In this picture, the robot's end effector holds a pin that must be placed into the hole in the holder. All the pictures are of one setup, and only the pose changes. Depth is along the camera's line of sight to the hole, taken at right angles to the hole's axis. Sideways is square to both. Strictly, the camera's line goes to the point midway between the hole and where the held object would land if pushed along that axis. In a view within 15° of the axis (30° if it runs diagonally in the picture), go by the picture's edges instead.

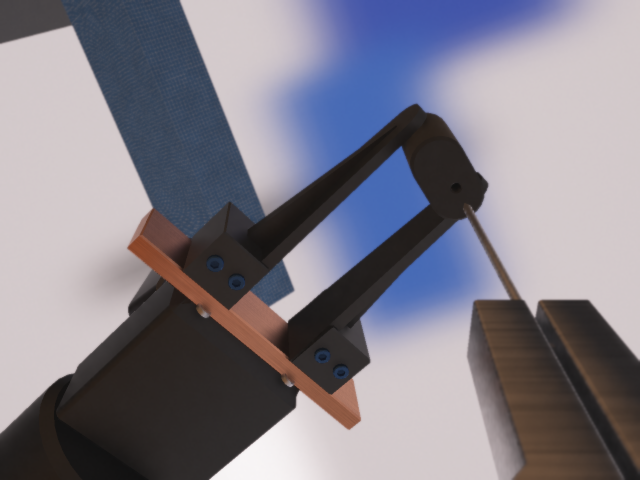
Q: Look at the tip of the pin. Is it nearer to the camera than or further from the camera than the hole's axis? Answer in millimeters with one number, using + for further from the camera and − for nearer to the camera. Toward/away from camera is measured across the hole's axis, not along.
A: 0.0
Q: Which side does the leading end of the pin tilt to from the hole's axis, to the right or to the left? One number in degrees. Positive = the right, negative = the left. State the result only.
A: 0
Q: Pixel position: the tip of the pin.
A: (464, 203)

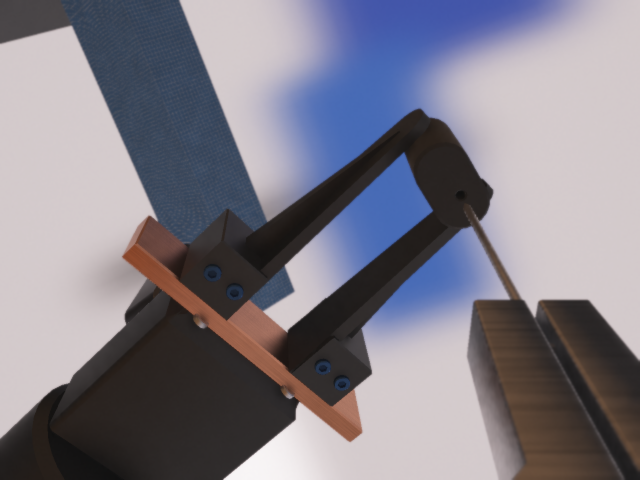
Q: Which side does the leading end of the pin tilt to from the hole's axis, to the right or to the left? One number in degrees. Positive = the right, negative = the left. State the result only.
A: 0
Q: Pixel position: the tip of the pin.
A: (464, 203)

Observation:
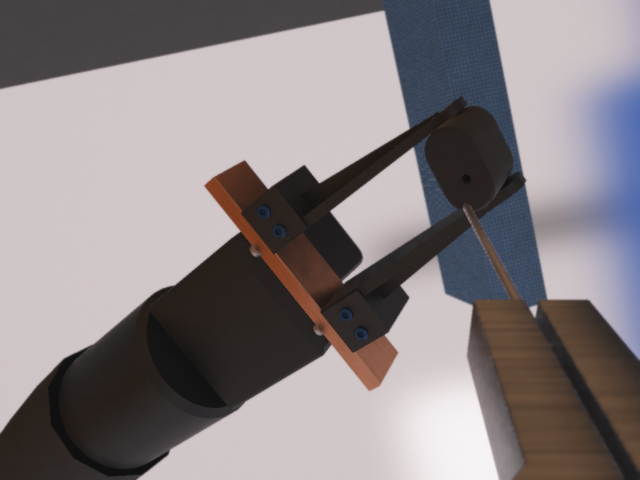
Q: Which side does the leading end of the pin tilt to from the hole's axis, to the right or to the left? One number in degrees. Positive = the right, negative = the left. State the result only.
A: -27
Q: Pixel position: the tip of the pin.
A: (464, 203)

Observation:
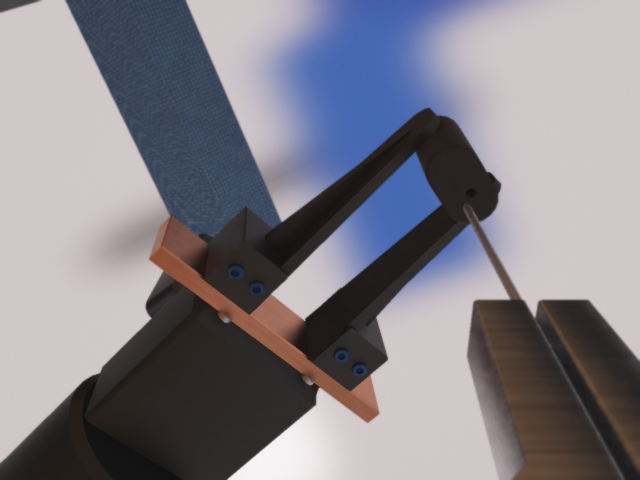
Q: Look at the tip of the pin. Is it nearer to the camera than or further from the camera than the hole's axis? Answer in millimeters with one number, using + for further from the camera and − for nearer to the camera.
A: -4.9
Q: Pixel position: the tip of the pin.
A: (464, 203)
